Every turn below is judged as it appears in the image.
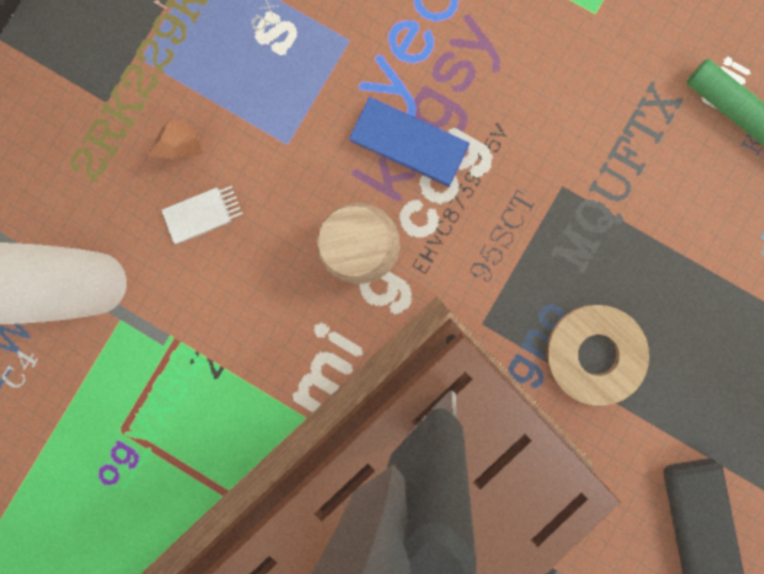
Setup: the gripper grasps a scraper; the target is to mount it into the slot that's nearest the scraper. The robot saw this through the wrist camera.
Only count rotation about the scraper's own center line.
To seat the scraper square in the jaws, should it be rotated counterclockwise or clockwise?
Clockwise
